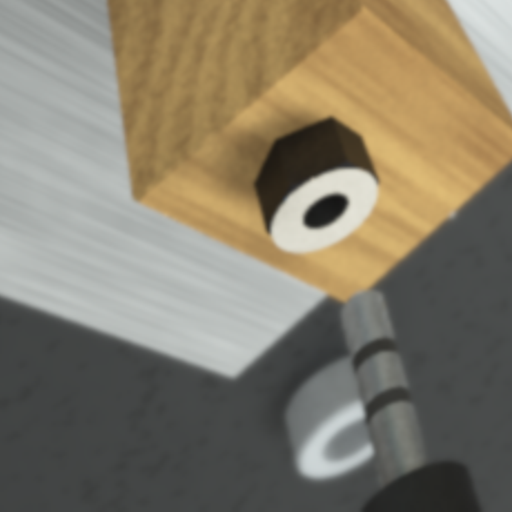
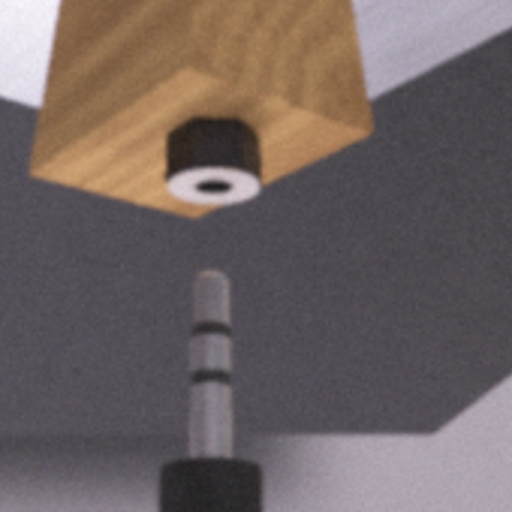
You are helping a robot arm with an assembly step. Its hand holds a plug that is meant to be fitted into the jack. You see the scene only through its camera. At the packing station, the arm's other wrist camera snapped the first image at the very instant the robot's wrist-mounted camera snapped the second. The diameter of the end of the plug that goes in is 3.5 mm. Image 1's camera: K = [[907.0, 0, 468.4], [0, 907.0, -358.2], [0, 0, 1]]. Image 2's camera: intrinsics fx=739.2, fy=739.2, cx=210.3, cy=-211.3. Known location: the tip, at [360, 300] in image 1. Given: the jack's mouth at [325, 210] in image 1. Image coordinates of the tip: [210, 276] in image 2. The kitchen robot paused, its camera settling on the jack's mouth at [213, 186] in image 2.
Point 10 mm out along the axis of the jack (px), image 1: [362, 325]
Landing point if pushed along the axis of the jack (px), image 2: [210, 189]
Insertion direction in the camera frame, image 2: [0.00, -0.67, 0.74]
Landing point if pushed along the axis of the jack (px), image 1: [331, 212]
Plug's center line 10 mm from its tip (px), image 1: [395, 438]
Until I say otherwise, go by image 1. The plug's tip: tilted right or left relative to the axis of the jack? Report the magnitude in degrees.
Right, 4°
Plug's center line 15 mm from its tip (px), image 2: [210, 485]
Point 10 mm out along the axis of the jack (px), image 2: [214, 299]
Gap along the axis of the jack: 0.79 cm
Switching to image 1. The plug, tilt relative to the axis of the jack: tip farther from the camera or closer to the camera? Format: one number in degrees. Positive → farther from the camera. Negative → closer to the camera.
2
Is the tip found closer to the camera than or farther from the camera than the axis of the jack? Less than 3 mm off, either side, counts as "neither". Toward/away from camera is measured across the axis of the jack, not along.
neither
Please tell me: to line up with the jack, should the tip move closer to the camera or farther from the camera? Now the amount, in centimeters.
Closer, 0.06 cm
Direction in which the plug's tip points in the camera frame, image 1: [-0.36, -0.37, 0.86]
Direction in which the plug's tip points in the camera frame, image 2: [0.00, -0.61, 0.79]
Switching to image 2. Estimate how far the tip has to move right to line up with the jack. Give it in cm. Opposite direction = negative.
0.03
